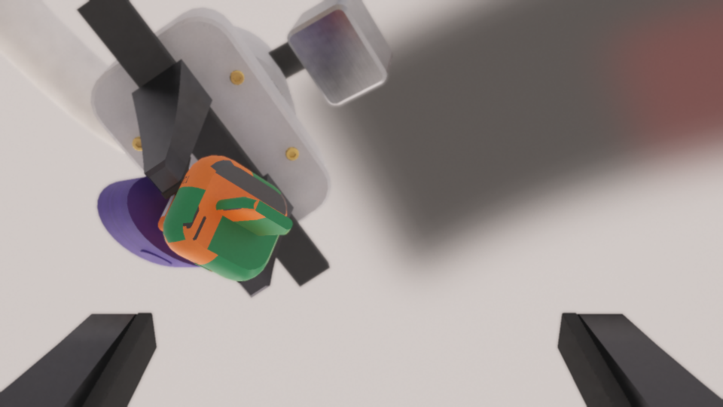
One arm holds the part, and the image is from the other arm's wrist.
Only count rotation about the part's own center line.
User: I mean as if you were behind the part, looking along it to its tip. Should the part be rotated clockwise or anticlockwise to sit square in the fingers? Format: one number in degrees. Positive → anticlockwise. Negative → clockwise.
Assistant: 20

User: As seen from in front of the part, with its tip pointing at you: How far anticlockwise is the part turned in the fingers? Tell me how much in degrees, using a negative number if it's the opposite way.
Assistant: 20
